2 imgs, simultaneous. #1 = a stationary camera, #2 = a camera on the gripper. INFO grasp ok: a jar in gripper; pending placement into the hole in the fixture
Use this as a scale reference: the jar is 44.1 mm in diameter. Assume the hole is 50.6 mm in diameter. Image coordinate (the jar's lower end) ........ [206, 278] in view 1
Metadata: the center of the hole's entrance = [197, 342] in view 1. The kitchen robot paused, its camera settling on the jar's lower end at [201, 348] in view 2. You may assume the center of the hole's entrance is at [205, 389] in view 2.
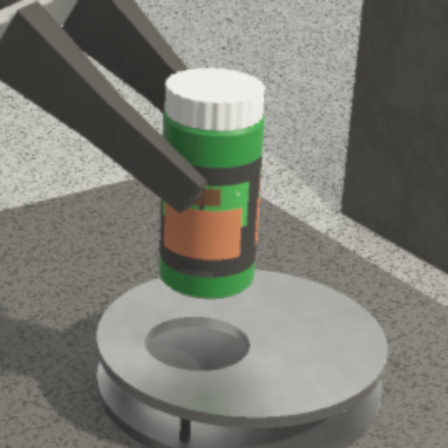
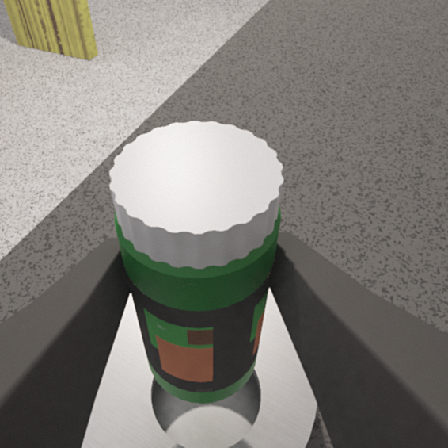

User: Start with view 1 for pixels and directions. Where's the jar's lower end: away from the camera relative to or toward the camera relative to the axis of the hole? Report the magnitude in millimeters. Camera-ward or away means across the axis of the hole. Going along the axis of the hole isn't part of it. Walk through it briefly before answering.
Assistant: View 1: leading end at [206, 278], hole at [197, 342]
View 2: leading end at [201, 348], hole at [205, 389]
Let g be the gap along the axis, d the offset away from view 1's camera, and s the offset to the right in view 1
s ≈ 2.9 mm
In view 1 it looks 30.1 mm out along the axis: 0.86 g + 0.51 d = 30.1
In view 2 it looks -1.1 mm across the axis (right is positive): -0.9 d - 0.44 s = -1.1
Solving: g = 35.1 mm, d = -0.2 mm
=> toward, 0.2 mm
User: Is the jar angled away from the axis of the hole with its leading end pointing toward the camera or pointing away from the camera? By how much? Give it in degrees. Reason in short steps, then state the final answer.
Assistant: If it were straight, the jar would be seen about 62° from end-on
It's seen about 62° from end-on
Its tail end leans 62 - 62 = 0°
=> 0°
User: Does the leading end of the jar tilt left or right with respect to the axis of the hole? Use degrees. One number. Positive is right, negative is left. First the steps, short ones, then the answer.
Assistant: Leading end at [206, 278]
50 mm back along its center line: [211, 178]
If it were straight, that would be at [211, 178]
The difference has a component of 0.1 px left
At about 2.26 px/mm, that's 0.1 / 2.26 = 0.0 mm
Its tail end leans asin(0.0 / 50) = 0° that way
=> 0
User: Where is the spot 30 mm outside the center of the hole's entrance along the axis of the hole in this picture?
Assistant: [199, 287]
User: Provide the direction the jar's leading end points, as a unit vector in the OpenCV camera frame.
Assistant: [-0.06, 0.84, 0.55]
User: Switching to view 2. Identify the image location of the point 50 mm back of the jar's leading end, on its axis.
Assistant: [199, 274]
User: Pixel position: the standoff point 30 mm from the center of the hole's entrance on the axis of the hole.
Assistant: [204, 360]
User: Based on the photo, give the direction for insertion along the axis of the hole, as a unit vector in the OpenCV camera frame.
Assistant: [0.04, 0.71, 0.71]
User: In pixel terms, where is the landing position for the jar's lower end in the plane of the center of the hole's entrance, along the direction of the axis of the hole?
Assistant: [203, 384]
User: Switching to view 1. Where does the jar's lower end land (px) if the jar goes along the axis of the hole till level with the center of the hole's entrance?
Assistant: [203, 343]
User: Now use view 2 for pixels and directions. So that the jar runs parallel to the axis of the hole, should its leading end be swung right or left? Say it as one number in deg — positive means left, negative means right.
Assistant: 0
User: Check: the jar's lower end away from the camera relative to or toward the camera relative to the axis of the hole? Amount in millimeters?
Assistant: away, 2.7 mm
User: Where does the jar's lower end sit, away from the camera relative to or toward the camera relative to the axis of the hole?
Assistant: away
